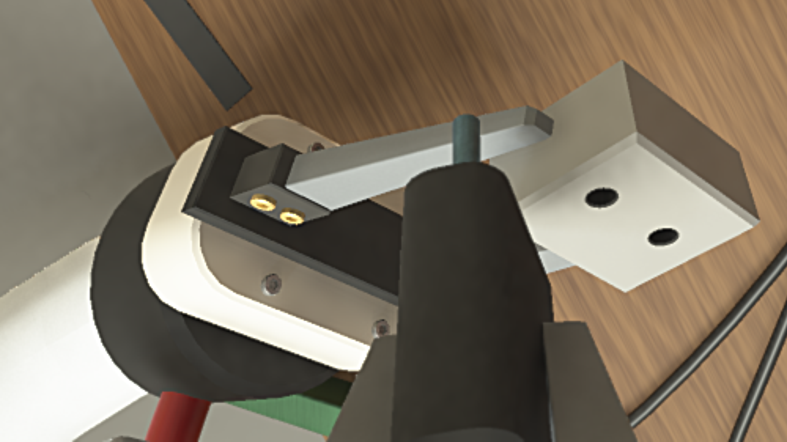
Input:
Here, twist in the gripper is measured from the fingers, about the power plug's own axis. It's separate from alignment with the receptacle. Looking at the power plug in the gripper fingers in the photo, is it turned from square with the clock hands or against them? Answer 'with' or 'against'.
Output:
against
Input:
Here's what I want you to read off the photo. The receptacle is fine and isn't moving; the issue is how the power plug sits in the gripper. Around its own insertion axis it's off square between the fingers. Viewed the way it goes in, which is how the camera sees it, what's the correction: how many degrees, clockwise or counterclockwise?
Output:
12 degrees clockwise
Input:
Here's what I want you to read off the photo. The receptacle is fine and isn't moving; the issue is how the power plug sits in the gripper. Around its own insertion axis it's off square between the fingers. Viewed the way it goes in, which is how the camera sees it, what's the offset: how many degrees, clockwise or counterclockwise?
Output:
12 degrees counterclockwise
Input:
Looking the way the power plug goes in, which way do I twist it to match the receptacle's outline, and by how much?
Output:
Counterclockwise, 30°
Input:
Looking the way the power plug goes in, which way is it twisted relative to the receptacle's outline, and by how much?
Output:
Clockwise, 30°
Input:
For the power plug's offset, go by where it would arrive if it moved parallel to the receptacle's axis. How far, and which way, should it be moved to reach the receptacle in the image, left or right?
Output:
25.5 mm right
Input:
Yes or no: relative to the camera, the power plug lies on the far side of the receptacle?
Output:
No
